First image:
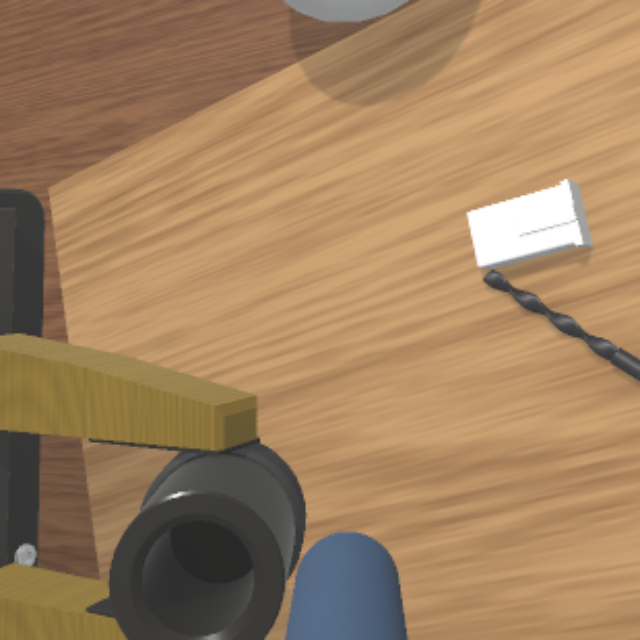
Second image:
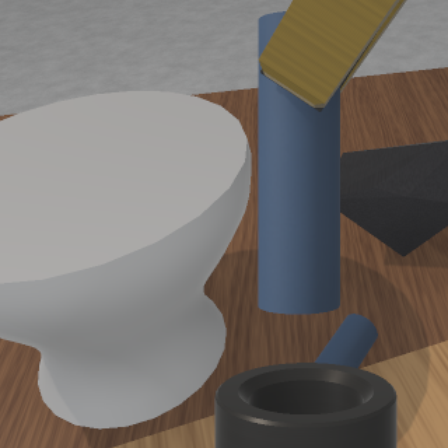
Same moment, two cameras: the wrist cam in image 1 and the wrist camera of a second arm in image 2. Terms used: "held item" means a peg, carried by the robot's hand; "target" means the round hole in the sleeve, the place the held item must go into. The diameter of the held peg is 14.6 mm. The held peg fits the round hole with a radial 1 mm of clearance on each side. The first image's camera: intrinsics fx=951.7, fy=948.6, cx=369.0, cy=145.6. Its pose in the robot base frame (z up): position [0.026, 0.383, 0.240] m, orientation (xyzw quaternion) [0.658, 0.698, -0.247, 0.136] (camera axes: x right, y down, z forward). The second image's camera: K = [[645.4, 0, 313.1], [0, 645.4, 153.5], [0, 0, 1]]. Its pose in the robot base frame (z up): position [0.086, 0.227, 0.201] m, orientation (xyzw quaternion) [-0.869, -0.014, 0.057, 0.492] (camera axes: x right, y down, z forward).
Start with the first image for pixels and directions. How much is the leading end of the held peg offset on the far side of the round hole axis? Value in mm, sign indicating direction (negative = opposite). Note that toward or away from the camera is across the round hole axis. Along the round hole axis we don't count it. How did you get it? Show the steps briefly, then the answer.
The first image: leading end at [347, 585], round hole at [196, 581]
The second image: leading end at [299, 305], round hole at [306, 388]
Let g be the gap along the axis, d the offset away from the first image's camera, and s the offset to the right in the first image
s ≈ 21.1 mm
In the first image it looks -7.7 mm out along the axis: 0.35 g + 0.92 d - 0.18 s = -7.7
In the second image it looks 14.0 mm out along the axis: 0.95 g - 0.08 d + 0.31 s = 14.0
Solving: g = 7.3 mm, d = -7.0 mm
Final answer: -7.0

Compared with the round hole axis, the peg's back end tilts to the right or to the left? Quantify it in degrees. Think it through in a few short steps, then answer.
Leading end at [347, 585]
10 mm back along its center line: [346, 612]
If it were straight, that would be at [346, 612]
The difference has a component of 0.0 px to the right
At about 7.74 px/mm, that's 0.0 / 7.74 = 0.0 mm
Its back end leans asin(0.0 / 10) = 0° that way
Final answer: 0°

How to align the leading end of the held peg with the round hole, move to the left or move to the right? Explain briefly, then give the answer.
Leading end at [347, 585], round hole at [196, 581]
Gap along the axis ≈ 7.3 mm
Pushed straight in, it lands at [347, 568]
Its miss has a component of 143.3 px to the right
Scale that way ≈ 6.8 px/mm
Offset = 143.3 / 6.8 = 21.1 mm
Final answer: Left
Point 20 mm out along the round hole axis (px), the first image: [170, 637]
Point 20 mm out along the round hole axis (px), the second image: [306, 249]
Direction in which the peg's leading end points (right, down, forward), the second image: [0.00, 1.00, -0.02]
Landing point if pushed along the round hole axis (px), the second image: [299, 346]

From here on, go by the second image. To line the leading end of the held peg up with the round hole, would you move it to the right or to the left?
Right

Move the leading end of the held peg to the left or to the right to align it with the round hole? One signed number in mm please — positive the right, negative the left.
1.1

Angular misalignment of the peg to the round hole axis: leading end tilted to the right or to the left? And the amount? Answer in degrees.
0°
